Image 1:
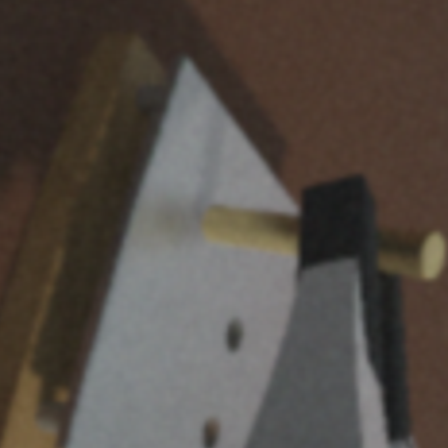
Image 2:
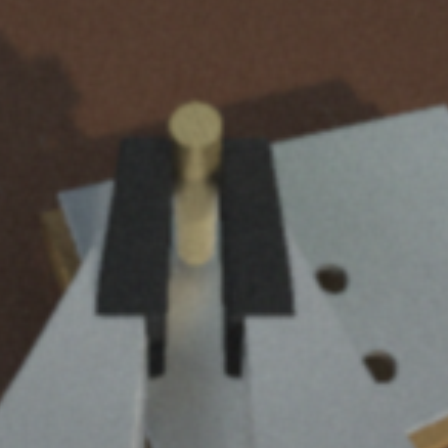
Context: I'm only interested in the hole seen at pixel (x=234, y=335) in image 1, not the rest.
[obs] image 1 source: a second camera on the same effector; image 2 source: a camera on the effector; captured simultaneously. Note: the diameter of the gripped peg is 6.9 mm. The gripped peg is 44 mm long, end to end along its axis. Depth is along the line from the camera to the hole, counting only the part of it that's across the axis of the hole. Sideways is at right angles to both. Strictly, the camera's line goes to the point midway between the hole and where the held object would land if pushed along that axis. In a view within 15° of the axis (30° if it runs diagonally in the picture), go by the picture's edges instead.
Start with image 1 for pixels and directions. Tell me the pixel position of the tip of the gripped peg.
(214, 223)
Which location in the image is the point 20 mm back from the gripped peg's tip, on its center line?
(304, 236)
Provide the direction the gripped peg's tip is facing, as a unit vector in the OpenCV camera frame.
[-0.86, -0.12, 0.50]
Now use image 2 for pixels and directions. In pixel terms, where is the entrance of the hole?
(331, 278)
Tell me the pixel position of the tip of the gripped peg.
(195, 247)
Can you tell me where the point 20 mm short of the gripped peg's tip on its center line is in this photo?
(195, 201)
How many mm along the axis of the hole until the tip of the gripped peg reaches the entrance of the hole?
2.8 mm
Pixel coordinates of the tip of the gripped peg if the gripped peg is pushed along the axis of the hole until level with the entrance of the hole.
(193, 255)
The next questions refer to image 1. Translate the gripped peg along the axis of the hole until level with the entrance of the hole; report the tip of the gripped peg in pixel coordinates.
(201, 222)
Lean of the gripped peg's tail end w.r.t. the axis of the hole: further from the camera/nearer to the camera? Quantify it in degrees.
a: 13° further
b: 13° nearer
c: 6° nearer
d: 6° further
b
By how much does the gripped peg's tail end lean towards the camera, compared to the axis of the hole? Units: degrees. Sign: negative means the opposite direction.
13
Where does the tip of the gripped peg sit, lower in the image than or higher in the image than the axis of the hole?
higher
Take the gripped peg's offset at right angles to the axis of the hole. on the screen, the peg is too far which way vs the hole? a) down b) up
b
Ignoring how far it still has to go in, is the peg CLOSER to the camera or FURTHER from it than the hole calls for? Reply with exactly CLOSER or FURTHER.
CLOSER
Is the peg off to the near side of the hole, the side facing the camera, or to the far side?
near
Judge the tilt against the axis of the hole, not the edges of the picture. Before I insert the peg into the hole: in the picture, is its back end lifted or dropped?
Dropped
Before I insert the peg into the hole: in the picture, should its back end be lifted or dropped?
Lifted
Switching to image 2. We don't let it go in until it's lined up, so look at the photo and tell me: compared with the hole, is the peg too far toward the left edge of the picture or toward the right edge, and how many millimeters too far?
Toward the left edge, 26.5 mm
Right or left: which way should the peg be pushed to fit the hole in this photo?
It should be pushed to the right.
